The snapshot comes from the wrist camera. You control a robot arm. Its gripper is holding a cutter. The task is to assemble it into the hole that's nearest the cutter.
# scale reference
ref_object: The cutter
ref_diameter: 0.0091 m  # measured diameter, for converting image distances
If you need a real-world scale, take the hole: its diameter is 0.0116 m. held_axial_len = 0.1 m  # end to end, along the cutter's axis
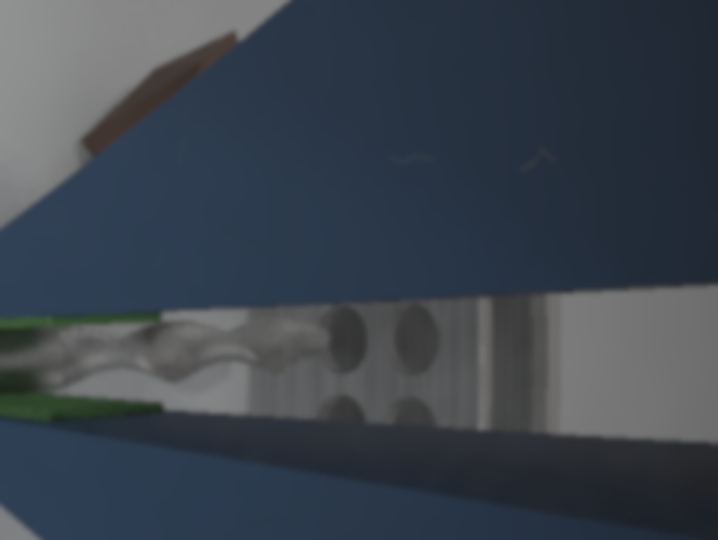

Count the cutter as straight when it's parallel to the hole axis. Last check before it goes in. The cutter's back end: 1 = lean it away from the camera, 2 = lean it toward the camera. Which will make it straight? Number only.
2

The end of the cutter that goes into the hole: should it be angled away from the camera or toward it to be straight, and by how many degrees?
Away from the camera, 9°

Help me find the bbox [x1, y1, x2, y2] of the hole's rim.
[315, 304, 367, 374]

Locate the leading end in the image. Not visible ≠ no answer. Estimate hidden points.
(311, 343)

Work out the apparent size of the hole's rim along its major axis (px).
70

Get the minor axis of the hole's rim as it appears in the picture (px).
52

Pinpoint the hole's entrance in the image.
(341, 339)

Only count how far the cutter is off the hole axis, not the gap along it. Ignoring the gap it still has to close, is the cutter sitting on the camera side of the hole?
Yes

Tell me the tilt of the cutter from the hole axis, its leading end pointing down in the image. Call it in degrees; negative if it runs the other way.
+1

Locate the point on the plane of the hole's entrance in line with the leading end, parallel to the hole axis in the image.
(348, 341)

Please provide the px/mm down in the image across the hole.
6.1
